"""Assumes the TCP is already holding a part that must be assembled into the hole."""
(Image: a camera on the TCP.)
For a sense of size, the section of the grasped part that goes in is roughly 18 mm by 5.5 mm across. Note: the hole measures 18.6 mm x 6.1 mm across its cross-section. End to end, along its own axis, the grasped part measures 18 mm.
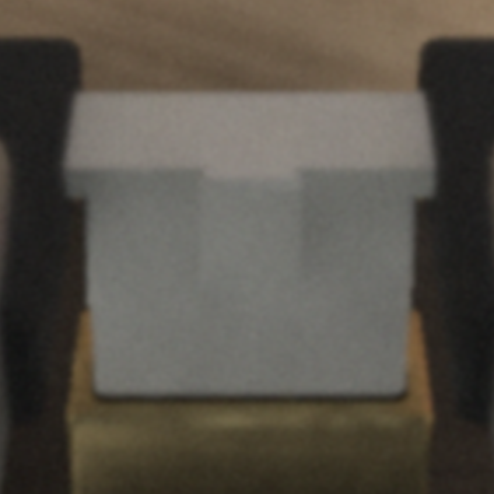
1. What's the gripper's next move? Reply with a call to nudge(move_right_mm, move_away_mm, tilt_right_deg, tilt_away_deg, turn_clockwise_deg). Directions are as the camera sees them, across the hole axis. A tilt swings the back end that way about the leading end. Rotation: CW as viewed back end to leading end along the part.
nudge(0.0, 0.0, 0, 0, 0)
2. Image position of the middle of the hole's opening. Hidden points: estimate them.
(249, 360)
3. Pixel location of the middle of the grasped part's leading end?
(249, 358)
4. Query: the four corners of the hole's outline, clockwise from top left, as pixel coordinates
(98, 320), (401, 320), (410, 403), (89, 403)
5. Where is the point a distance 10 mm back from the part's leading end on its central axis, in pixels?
(249, 233)
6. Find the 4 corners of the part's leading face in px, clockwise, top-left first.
(103, 322), (396, 322), (404, 396), (94, 396)
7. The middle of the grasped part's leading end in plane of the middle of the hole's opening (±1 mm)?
yes
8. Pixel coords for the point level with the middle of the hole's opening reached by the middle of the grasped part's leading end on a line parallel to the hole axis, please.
(249, 360)
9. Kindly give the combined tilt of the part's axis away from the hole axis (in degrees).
0
